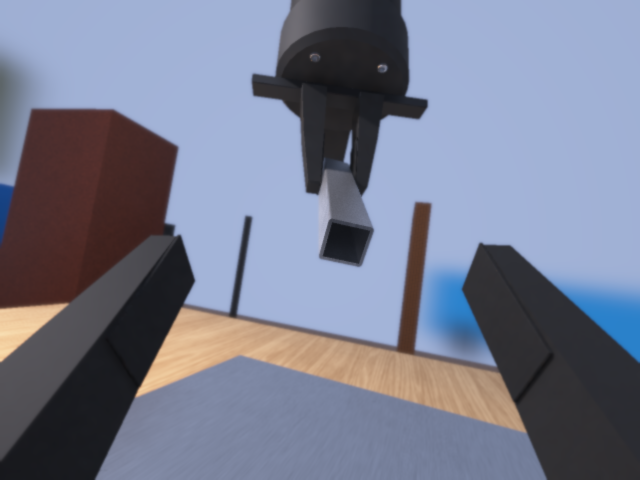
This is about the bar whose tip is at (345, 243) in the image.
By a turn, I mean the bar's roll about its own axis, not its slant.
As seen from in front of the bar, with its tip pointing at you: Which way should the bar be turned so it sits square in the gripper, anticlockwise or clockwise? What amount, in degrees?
anticlockwise, 6.2 degrees

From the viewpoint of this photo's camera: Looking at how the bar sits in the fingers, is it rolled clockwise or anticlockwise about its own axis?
clockwise

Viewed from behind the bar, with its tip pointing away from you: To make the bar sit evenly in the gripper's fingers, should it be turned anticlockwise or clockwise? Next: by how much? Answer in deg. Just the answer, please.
clockwise, 6.2 degrees
